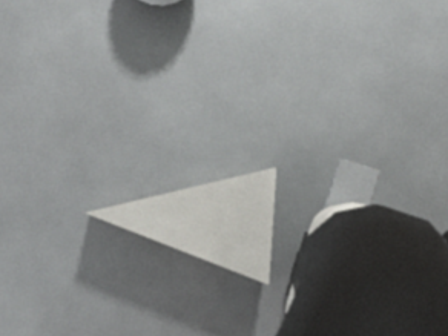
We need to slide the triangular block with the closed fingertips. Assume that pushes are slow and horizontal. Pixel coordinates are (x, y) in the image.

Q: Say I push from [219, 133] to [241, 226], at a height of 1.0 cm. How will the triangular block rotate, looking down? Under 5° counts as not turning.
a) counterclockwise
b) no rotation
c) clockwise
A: c
